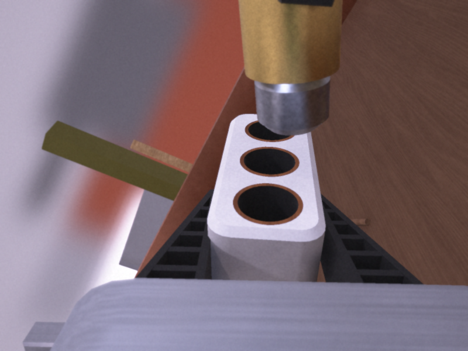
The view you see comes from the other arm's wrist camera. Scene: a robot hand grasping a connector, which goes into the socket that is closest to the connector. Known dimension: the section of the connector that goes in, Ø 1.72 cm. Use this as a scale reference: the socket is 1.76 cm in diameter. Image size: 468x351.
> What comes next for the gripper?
Tilt the connector's rear end 6° right, pivoting on its tip. Shift the connector 5.1 mm left and 3.2 mm to the far side. Then guide it straight in.
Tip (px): (292, 124)
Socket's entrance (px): (267, 202)
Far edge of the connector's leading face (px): (293, 114)
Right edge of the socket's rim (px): (298, 205)
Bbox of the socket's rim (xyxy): [237, 185, 298, 221]
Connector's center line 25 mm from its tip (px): (290, 16)
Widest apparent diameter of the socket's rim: 61 px
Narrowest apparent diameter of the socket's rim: 36 px
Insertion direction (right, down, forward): [0.00, 0.84, 0.54]
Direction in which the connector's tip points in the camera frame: [0.10, 0.84, 0.53]
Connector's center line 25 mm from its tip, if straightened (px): (302, 15)
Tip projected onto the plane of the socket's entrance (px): (285, 210)
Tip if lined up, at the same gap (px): (272, 117)
